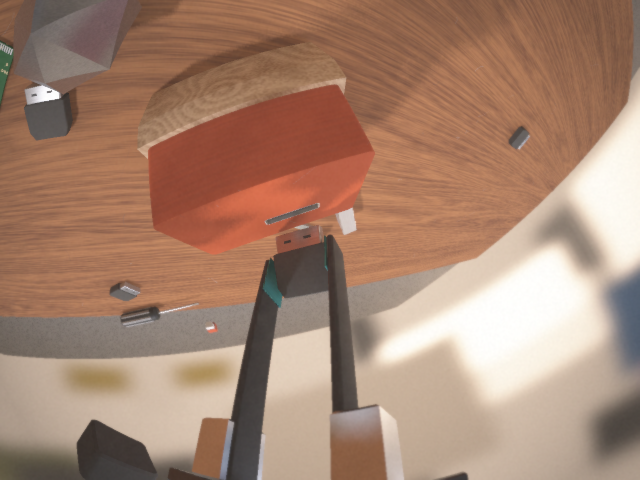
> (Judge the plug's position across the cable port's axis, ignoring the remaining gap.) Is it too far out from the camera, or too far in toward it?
Too far out from the camera, 17.9 mm.
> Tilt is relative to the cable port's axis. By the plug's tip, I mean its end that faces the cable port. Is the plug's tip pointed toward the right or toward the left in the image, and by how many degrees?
Toward the right, 9°
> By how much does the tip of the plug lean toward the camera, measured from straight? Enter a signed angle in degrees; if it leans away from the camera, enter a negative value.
-3°
